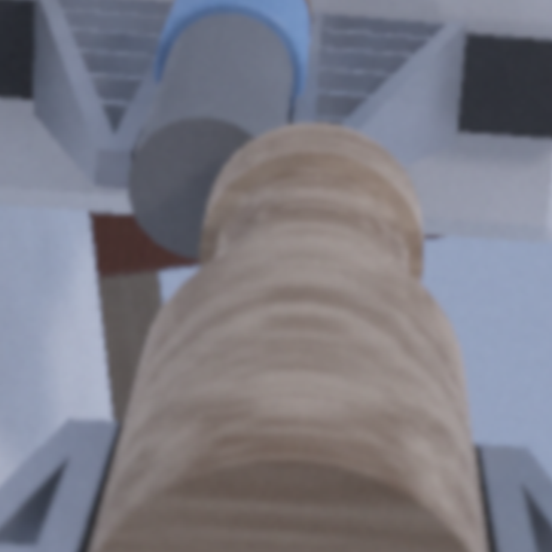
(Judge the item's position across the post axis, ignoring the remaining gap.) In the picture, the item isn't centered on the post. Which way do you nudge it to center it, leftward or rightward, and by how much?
Leftward, 12.6 mm

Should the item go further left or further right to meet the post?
left

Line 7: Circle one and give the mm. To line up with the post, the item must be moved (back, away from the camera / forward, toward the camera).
Forward, toward the camera, 1.2 mm

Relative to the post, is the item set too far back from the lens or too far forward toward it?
Too far back from the lens, 1.2 mm.
